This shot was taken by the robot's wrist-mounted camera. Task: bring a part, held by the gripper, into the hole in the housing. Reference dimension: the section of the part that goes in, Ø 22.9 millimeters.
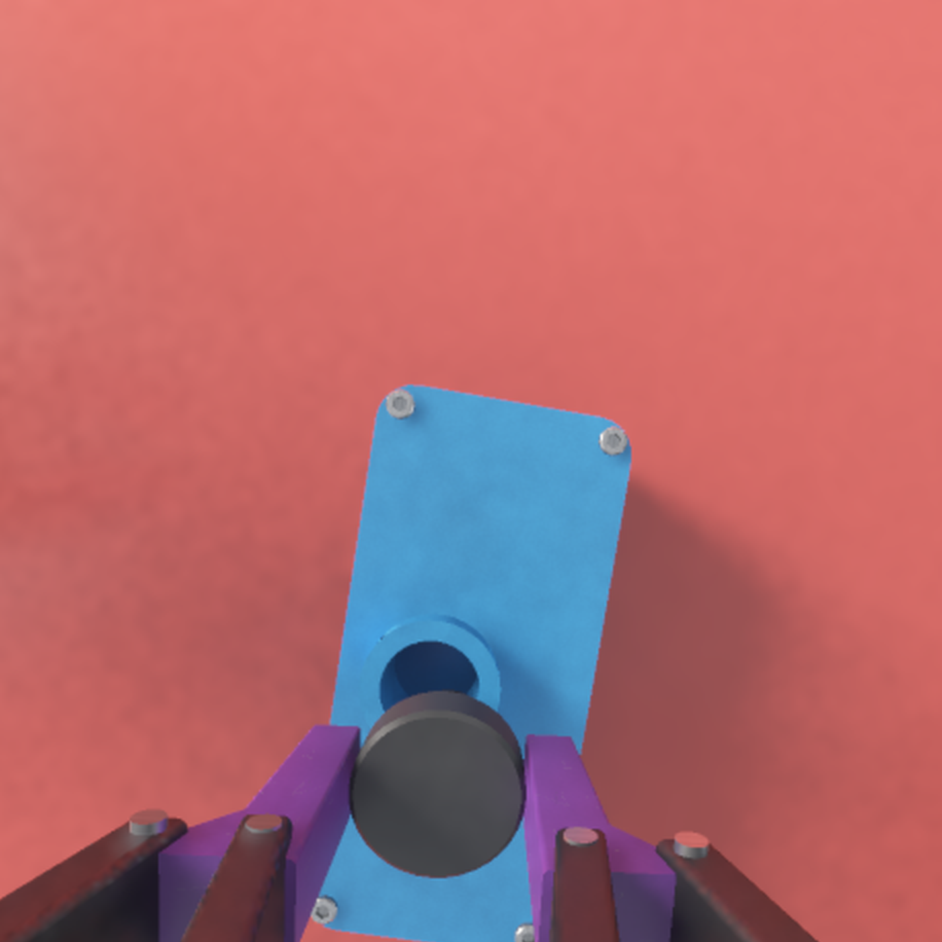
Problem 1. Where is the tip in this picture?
(448, 729)
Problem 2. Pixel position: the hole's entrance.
(429, 690)
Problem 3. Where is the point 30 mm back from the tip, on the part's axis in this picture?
(439, 783)
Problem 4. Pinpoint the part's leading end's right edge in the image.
(488, 728)
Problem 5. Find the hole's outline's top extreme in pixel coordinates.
(429, 640)
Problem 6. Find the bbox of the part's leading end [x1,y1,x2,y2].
[408, 690, 488, 767]
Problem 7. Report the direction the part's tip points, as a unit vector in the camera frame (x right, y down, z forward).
[-0.03, -0.16, 0.99]
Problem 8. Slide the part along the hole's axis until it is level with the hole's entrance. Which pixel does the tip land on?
(449, 719)
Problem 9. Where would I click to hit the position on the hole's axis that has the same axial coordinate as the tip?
(427, 698)
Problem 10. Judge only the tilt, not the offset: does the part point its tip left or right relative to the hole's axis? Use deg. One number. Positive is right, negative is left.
1
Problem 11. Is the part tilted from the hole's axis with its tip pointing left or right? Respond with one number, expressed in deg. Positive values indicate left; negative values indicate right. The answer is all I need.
-1
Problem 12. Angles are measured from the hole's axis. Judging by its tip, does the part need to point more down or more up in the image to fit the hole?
down
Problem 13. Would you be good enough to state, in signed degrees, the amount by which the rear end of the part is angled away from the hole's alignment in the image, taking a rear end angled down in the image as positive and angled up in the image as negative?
+4°
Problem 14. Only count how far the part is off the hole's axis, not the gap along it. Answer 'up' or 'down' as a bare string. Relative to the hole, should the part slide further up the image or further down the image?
up
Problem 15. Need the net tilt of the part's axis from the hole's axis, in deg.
5°
